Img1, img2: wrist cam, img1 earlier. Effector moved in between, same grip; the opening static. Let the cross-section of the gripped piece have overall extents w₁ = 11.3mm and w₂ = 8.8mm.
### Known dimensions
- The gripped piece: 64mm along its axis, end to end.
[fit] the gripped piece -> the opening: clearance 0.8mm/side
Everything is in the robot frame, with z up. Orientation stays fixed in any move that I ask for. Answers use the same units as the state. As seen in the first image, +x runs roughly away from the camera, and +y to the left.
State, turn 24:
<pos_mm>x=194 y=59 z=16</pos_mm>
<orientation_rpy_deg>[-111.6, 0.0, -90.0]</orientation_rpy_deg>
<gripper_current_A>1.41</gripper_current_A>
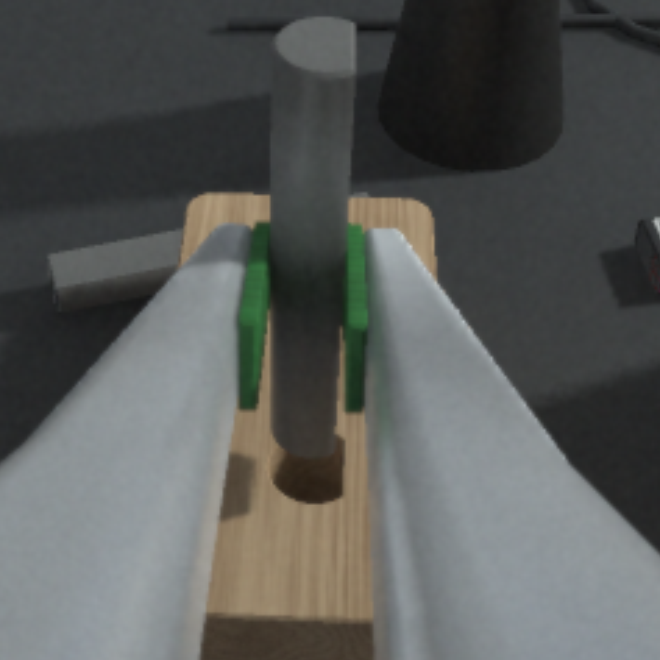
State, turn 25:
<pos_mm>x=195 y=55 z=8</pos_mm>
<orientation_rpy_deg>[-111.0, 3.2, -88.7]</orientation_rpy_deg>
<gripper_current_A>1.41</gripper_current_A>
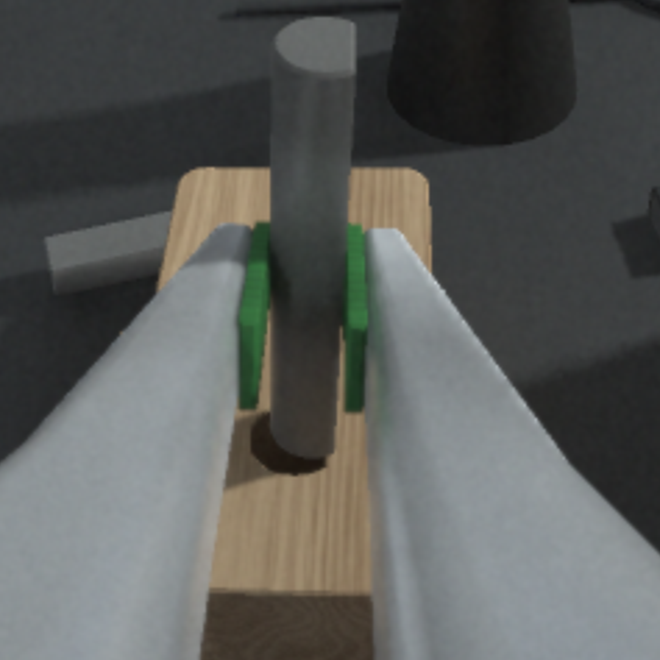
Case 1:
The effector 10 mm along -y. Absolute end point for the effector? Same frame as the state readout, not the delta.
x=195 y=45 z=8
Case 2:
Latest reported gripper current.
1.41 A
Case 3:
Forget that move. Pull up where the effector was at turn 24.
x=194 y=59 z=16
